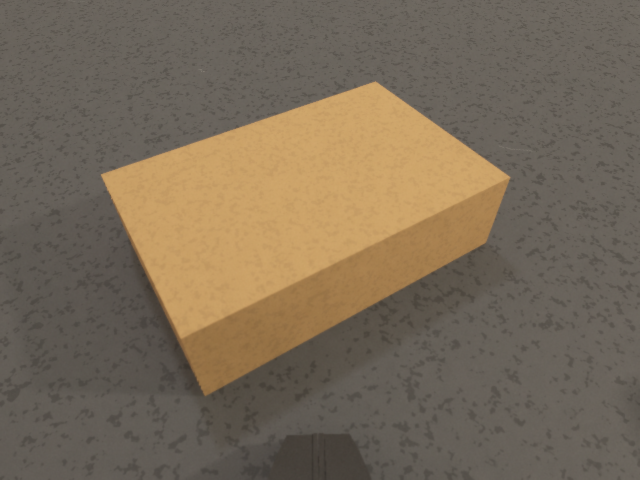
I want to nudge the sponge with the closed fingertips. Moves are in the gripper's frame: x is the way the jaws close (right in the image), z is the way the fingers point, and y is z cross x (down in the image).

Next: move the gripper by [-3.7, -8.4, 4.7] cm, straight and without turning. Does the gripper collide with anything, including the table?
Yes.
